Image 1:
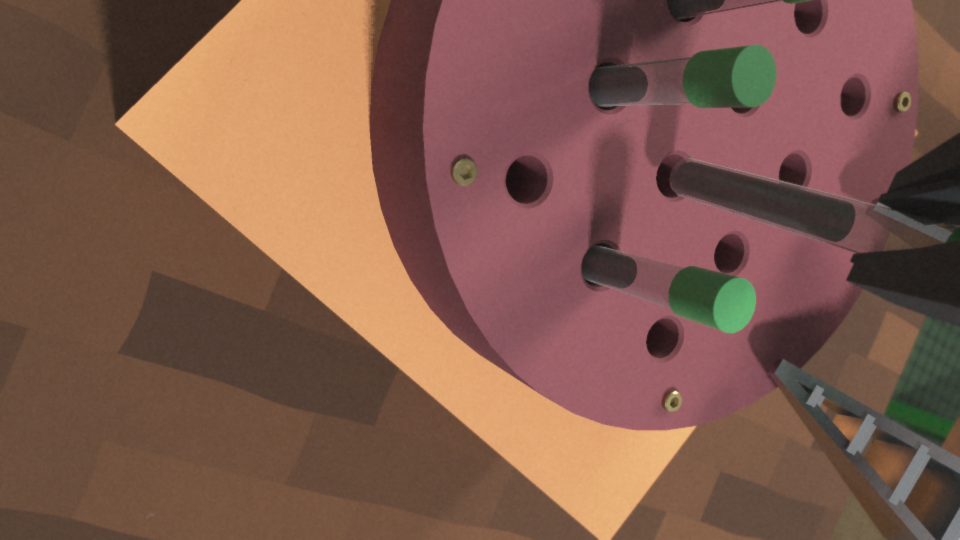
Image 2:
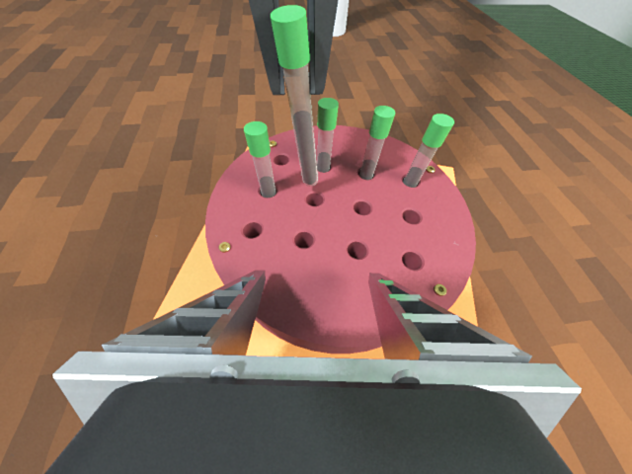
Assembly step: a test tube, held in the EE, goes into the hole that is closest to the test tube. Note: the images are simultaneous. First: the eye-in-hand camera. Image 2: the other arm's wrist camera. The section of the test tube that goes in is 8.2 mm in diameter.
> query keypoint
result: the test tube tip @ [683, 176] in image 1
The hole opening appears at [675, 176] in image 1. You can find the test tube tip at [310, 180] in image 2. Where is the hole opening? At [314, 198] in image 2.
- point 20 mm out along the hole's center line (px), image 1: [743, 183]
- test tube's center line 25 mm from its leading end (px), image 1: [777, 203]
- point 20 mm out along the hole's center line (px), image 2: [315, 171]
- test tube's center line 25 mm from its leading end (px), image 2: [305, 143]
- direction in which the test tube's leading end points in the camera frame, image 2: [0.07, 0.45, 0.89]
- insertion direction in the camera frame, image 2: [-0.03, 0.52, 0.86]
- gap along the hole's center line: 8.6 mm
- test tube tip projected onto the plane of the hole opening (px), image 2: [310, 191]
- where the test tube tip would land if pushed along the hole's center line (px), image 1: [656, 173]

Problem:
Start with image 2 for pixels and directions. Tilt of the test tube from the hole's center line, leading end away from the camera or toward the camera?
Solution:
away

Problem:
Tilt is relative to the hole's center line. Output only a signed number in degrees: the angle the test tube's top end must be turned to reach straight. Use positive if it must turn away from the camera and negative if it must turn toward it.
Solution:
4.7

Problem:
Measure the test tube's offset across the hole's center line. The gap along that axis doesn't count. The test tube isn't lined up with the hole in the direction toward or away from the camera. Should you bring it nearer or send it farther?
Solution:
Nearer

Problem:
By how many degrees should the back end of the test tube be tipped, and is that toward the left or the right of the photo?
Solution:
5.8°, toward the right.

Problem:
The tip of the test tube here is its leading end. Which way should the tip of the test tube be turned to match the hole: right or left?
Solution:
Left
